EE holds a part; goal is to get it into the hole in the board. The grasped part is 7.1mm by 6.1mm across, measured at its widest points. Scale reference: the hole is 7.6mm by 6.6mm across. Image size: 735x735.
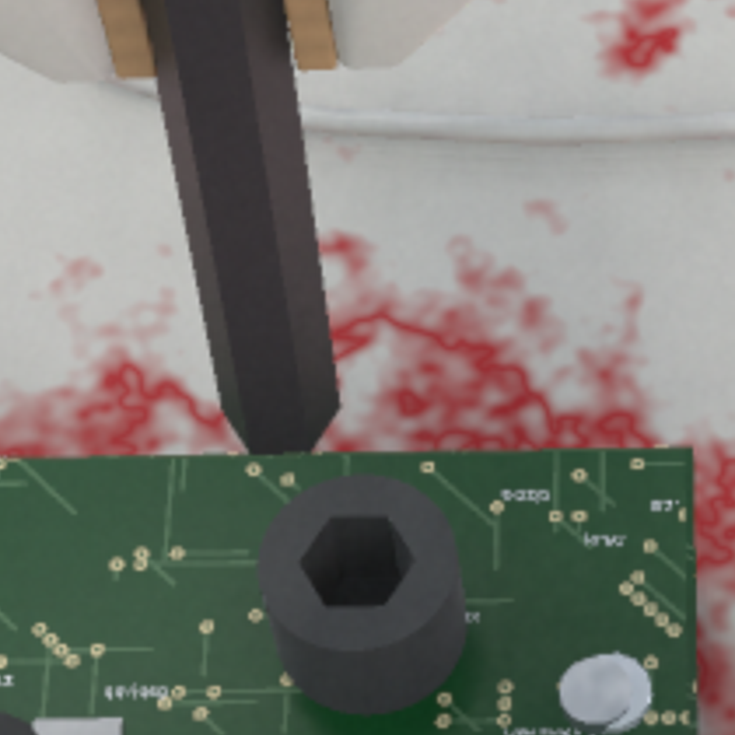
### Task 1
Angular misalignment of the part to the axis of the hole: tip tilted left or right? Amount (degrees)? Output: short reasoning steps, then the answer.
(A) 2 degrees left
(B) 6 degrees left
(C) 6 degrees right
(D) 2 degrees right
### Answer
Tip at (282, 413)
30 mm back along its center line: (230, 107)
If it were straight, that would be at (212, 116)
The difference has a component of 19.6 px right
At about 19.54 px/mm, that's 19.6 / 19.54 = 1.0 mm
Its rear end leans asin(1.0 / 30) = 2° that way, so its tip points left
Answer: A

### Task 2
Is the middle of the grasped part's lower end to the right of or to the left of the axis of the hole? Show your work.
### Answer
Tip at (282, 413), hole at (357, 561)
Gap along the axis ≈ 18.7 mm
Pushed straight in, it lands at (317, 562)
Its miss has a component of 39.2 px left
Scale that way ≈ 15.57 px/mm
Offset = 39.2 / 15.57 = 2.5 mm
Answer: left

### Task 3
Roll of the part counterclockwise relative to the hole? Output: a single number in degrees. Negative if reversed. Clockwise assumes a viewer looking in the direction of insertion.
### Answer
2

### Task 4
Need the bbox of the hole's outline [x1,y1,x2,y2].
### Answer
[301, 516, 412, 607]

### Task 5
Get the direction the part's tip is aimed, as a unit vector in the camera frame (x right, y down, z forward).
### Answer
[-0.02, 0.53, 0.85]

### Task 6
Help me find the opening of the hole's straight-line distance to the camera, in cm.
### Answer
20.7 cm

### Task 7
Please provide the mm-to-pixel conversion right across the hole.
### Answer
15.6

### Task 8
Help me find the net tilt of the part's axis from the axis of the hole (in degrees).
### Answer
2
